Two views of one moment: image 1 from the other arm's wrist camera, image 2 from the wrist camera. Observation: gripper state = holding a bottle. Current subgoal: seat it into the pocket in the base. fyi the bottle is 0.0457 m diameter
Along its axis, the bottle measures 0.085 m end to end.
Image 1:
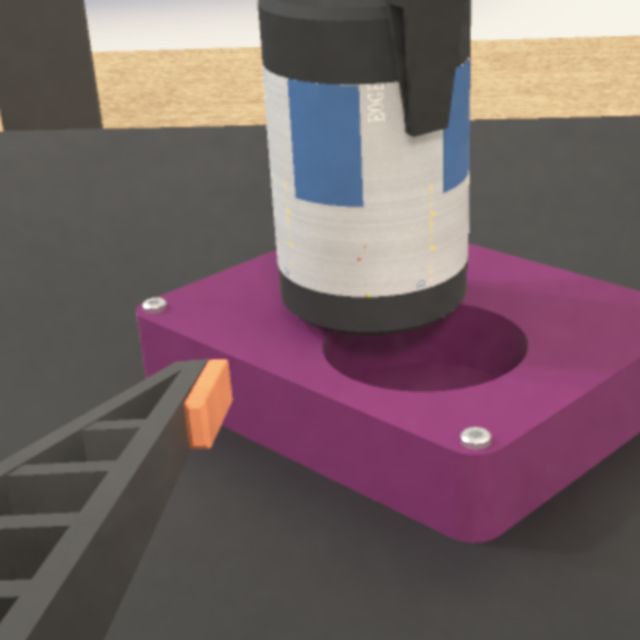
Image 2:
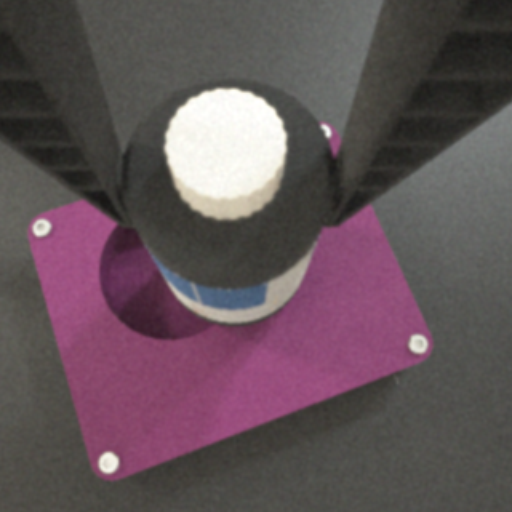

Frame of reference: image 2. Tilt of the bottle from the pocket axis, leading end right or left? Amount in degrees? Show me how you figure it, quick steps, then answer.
Leading end at [234, 257]
50 mm back along its center line: [230, 205]
If it were straight, that would be at [236, 208]
The difference has a component of 6.1 px left
At about 4.07 px/mm, that's 6.1 / 4.07 = 1.5 mm
Its top leans asin(1.5 / 50) = 2° that way, so its leading end points right
So: right, 2°
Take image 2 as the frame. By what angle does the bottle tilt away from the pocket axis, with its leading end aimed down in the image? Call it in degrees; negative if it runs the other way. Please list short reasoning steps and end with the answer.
Leading end at [234, 257]
50 mm back along its center line: [230, 205]
If it were straight, that would be at [236, 208]
The difference has a component of 3.2 px up in the image
At about 3.85 px/mm, that's 3.2 / 3.85 = 0.8 mm
Its top leans asin(0.8 / 50) = 1° that way, so its leading end points down in the image
So: 1
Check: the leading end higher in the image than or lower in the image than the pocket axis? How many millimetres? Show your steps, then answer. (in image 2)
Leading end at [234, 257], pocket at [170, 267]
Gap along the axis ≈ 4.4 mm
Pushed straight in, it lands at [234, 261]
Its miss has a component of 6.3 px up in the image
Scale that way ≈ 2.91 px/mm
Offset = 6.3 / 2.91 = 2.2 mm
So: higher, 2.2 mm
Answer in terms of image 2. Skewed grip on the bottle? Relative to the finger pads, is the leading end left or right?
right
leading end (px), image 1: [373, 296]
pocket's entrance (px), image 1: [424, 343]
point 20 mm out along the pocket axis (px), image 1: [424, 263]
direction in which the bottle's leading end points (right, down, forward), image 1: [0.04, 0.85, 0.53]
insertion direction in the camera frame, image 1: [0.04, 0.86, 0.50]
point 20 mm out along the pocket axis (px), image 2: [164, 252]
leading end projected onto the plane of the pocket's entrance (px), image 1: [374, 312]
